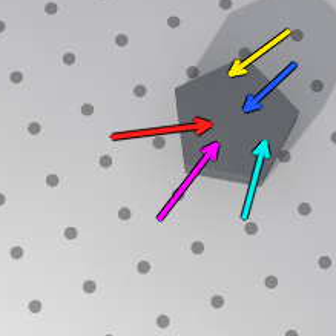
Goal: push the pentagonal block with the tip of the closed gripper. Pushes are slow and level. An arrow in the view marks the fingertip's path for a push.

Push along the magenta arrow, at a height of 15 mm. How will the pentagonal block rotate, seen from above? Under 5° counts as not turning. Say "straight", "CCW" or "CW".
straight
